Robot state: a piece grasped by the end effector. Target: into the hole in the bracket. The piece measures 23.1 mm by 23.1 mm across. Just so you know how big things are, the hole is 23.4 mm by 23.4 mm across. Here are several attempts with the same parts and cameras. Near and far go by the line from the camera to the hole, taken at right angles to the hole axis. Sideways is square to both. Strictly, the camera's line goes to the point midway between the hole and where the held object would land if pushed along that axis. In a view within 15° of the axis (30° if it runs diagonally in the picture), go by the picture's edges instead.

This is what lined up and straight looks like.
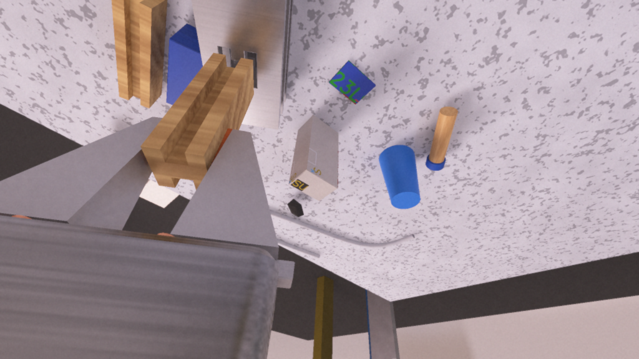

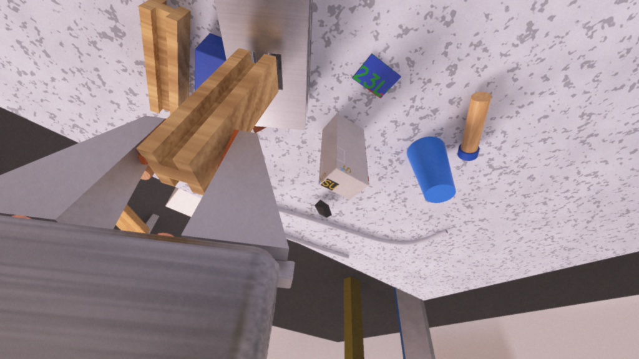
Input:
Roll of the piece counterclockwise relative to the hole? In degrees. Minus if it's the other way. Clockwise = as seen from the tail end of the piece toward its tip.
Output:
-1
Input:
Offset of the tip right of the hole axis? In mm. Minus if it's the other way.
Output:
-2.4
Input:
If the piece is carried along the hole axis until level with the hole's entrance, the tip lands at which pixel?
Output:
(262, 63)

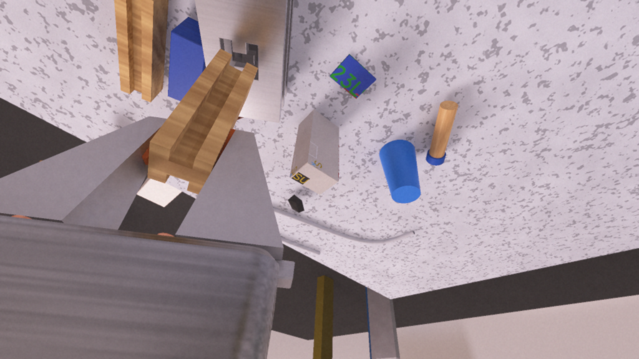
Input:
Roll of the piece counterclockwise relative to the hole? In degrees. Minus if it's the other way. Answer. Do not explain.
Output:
-19
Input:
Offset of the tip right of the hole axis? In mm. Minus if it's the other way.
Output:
1.4
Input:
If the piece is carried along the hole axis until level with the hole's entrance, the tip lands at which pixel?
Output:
(240, 65)

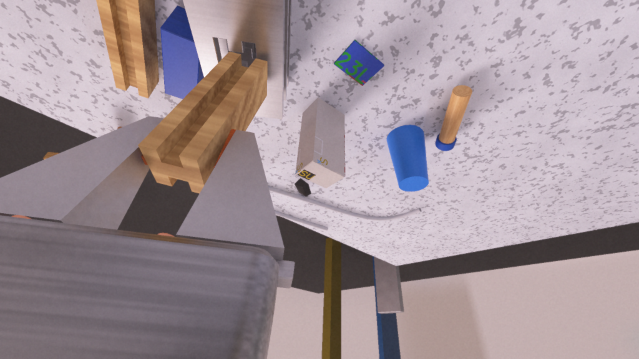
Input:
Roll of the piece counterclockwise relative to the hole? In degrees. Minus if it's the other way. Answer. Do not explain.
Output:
-2
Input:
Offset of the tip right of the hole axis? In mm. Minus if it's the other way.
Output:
9.4
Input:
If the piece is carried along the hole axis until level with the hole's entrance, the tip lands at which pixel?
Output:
(250, 71)

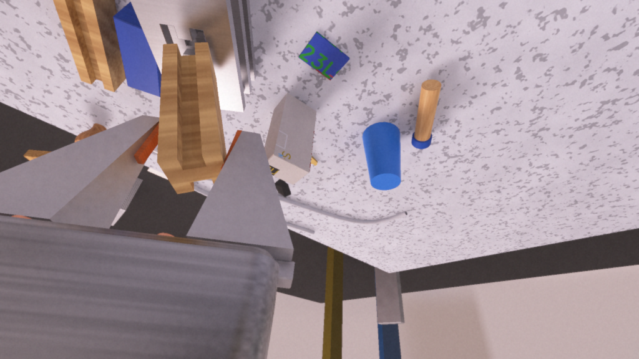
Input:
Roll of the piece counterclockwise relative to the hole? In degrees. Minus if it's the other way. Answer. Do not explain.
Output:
0
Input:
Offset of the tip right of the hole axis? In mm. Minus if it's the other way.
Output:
5.7
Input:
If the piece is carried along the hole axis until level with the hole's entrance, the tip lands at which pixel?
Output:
(196, 55)

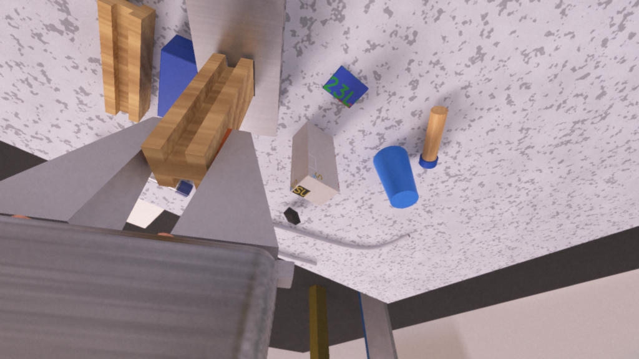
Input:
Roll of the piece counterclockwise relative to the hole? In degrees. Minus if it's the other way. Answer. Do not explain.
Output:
0
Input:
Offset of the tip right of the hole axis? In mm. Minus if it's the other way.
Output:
-0.9
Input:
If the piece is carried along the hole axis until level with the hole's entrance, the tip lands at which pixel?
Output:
(235, 72)

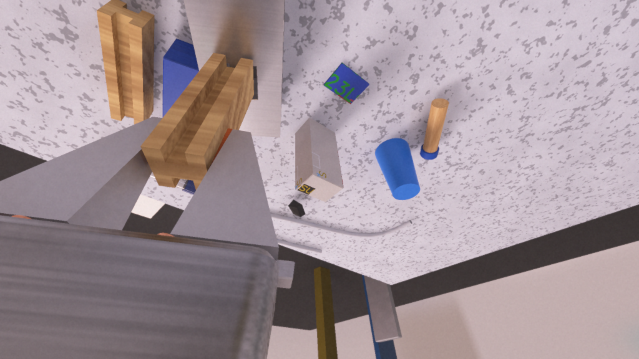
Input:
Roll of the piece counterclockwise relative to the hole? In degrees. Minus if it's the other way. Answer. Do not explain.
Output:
-1
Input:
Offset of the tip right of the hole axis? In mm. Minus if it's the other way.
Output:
-3.3
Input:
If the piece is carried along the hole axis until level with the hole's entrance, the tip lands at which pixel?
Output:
(235, 73)

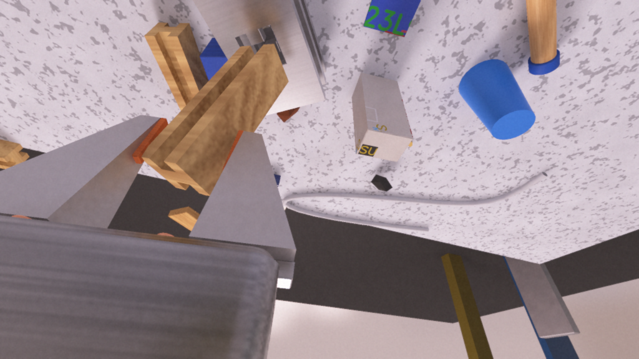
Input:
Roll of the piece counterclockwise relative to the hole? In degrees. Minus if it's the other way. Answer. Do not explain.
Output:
-4
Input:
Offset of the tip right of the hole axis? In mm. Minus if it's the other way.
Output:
4.6
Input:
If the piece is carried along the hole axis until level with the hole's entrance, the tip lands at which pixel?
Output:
(268, 54)
